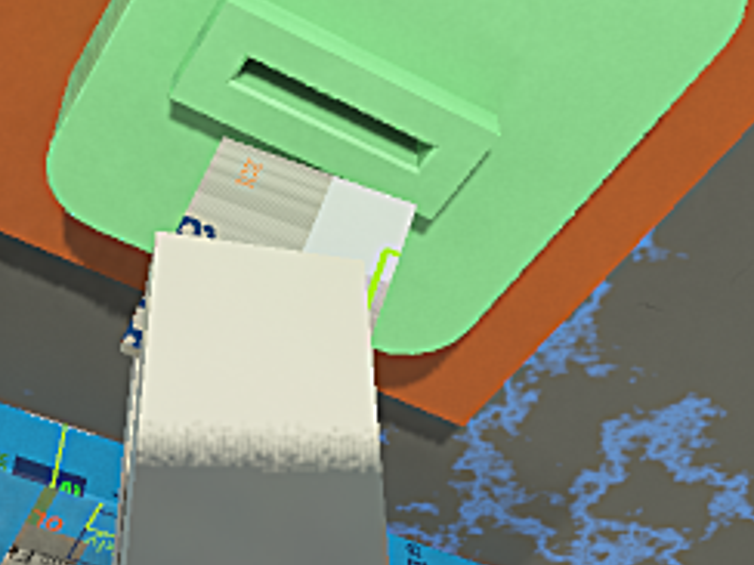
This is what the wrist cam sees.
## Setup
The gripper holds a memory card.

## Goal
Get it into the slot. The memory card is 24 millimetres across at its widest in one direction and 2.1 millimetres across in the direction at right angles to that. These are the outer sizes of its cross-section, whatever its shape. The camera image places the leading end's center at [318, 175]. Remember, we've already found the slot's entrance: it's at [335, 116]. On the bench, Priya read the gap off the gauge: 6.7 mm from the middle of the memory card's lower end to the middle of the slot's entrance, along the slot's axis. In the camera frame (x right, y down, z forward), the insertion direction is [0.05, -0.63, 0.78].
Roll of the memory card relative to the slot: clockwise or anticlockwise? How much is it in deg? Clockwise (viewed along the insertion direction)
18° anticlockwise
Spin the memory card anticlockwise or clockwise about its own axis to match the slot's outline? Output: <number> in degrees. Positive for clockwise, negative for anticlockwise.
18
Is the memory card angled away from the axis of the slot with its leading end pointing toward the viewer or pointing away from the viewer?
toward
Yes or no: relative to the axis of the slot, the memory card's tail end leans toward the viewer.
no
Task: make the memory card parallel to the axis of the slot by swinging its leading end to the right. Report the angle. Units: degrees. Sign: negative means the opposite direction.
-16
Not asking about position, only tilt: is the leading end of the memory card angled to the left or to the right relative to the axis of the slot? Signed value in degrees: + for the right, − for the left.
16
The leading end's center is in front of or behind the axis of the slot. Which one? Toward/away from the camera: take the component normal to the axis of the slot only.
behind
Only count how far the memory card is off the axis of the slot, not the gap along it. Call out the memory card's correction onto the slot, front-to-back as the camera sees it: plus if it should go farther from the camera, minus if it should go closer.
-3.8 mm
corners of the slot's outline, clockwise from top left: [247, 59], [434, 149], [417, 170], [233, 82]
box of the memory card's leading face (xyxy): [221, 135, 417, 215]
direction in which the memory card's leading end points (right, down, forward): [0.31, -0.70, 0.64]
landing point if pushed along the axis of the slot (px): [319, 142]
